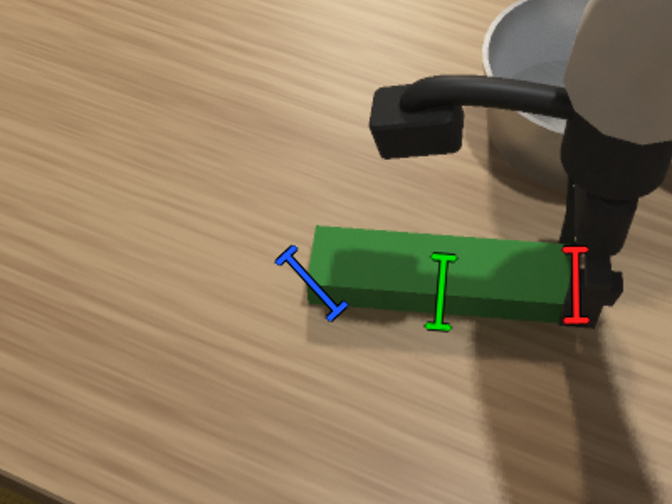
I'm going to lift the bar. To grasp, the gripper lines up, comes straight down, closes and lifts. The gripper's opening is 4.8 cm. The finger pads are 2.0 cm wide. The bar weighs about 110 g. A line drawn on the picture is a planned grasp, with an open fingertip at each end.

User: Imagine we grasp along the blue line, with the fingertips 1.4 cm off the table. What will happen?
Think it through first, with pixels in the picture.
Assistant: Open fingertips: [286, 255] and [337, 311]
Way in: clear.
The fingers overlap it by 0.7 cm from their tips.
They meet a corner or a slope.
That's too steep for friction to hold.
Answer: It slips out as the fingers close.
